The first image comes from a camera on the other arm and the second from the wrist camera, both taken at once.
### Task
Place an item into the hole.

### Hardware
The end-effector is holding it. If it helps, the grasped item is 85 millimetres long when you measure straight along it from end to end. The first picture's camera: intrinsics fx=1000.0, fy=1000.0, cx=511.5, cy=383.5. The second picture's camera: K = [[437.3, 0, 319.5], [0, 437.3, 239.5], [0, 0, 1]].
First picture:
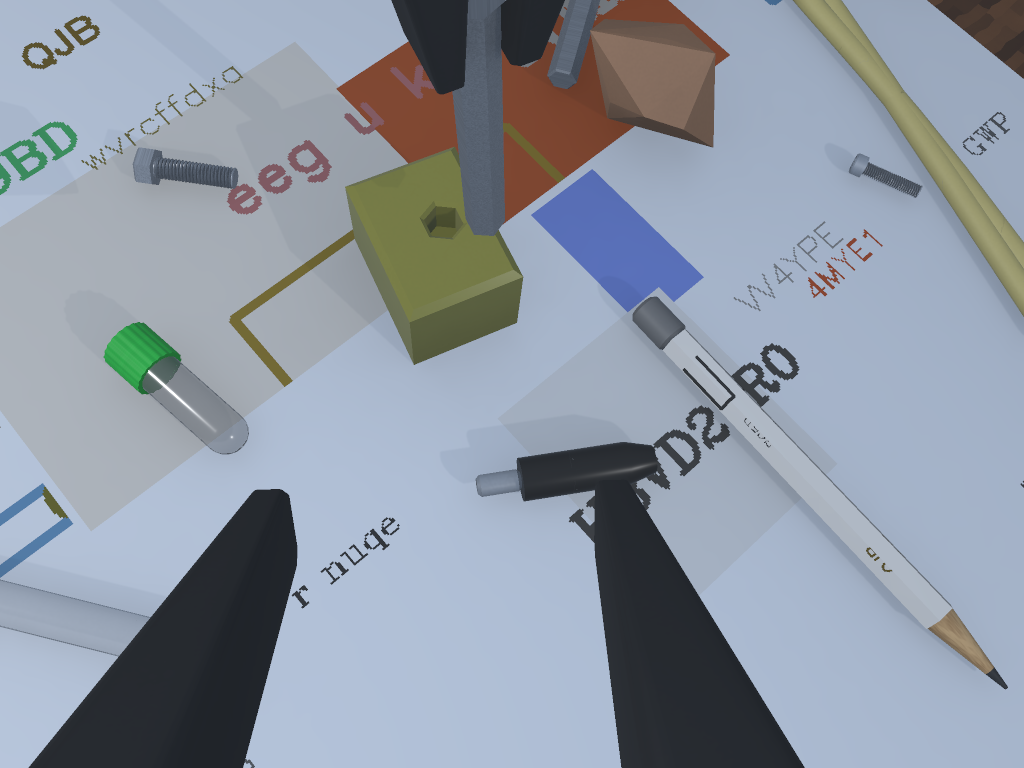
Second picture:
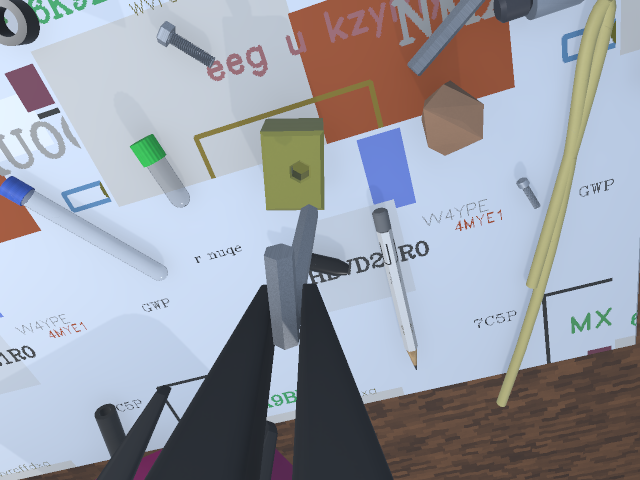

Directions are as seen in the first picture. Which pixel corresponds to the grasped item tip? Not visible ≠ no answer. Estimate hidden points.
(485, 220)

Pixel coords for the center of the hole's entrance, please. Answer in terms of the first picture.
(443, 219)

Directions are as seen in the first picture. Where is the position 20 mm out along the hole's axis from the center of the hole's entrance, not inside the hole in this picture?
(442, 174)

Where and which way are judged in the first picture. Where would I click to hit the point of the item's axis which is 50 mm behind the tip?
(477, 94)

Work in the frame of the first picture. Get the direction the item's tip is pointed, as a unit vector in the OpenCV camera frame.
[0.00, 0.30, 0.95]

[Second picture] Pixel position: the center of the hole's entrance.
(300, 172)

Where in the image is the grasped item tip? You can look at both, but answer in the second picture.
(309, 212)

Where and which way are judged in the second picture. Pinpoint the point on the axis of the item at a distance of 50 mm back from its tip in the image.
(297, 272)

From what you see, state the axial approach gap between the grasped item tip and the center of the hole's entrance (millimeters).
18 mm

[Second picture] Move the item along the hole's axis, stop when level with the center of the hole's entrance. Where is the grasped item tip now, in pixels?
(310, 197)

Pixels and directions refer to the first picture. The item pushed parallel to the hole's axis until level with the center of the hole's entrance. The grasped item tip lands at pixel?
(483, 258)

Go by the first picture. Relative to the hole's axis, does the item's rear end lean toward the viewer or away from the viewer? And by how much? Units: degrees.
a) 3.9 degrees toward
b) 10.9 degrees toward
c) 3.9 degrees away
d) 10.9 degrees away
a

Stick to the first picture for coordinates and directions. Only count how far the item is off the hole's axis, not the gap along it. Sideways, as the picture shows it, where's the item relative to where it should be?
Too far right

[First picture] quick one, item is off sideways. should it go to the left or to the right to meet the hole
to the left

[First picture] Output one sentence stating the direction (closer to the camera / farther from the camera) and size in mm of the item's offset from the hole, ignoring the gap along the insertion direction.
The item is 10 mm closer to the camera.

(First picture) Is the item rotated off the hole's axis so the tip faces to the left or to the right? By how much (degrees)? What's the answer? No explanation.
right, 3.2 degrees

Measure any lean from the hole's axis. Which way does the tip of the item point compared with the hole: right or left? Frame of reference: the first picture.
Right
